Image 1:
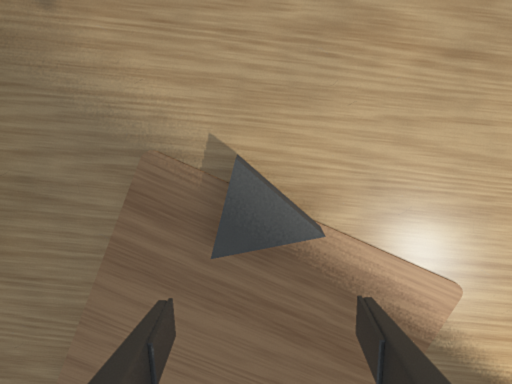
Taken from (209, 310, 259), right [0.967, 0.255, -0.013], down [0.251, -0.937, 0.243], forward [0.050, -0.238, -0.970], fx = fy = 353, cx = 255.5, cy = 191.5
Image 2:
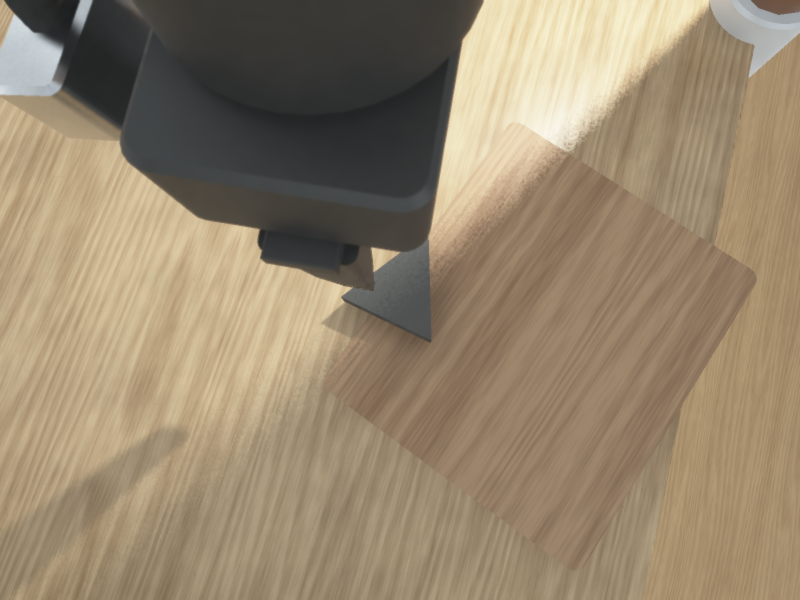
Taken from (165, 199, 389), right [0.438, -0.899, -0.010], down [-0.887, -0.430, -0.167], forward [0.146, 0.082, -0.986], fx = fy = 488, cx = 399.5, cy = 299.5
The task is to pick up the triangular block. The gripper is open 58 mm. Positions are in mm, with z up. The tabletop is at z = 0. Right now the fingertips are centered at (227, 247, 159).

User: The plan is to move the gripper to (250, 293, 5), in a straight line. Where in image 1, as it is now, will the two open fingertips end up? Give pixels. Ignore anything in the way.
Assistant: (269, 144) and (350, 142)

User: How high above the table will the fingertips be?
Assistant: 5 mm

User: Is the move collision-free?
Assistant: Yes
